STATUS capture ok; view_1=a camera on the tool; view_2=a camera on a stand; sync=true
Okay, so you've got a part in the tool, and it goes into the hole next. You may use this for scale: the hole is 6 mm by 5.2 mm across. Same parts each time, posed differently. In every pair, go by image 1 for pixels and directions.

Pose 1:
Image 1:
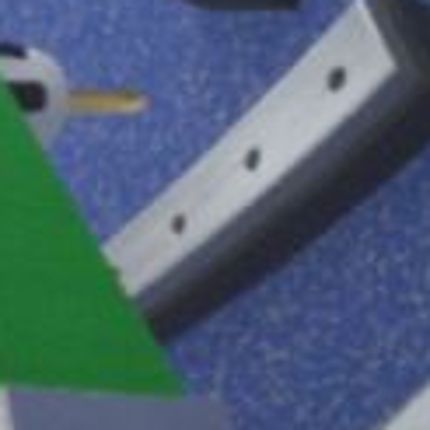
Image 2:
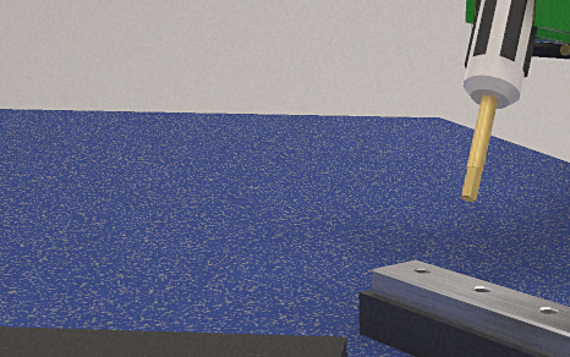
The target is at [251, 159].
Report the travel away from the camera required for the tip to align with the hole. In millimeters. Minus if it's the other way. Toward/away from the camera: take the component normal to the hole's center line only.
-5.2
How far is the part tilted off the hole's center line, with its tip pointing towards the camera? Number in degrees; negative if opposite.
-29
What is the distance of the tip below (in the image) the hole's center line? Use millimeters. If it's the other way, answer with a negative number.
-6.0
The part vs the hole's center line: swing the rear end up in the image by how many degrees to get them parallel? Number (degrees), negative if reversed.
10
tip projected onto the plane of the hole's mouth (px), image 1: [245, 131]

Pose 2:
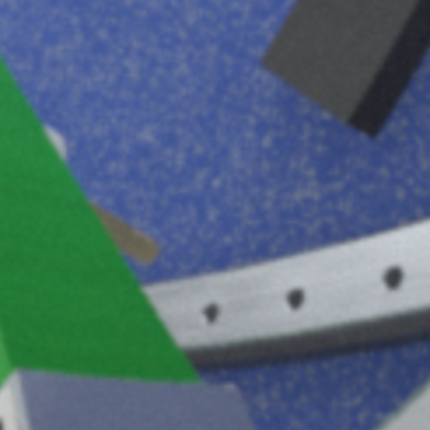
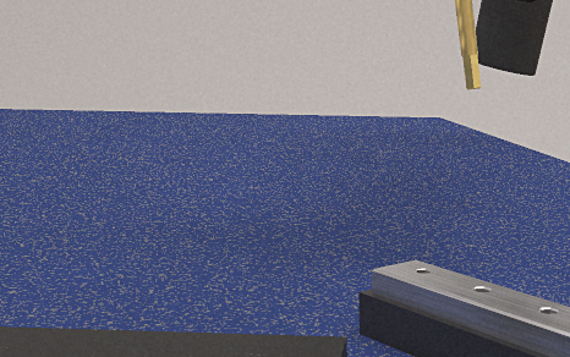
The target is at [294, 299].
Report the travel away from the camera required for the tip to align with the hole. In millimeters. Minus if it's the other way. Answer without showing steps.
11.5
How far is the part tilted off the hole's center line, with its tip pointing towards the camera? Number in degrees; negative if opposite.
-7
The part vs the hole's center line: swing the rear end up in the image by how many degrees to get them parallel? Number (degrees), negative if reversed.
-8
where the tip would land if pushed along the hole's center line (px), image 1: [330, 305]
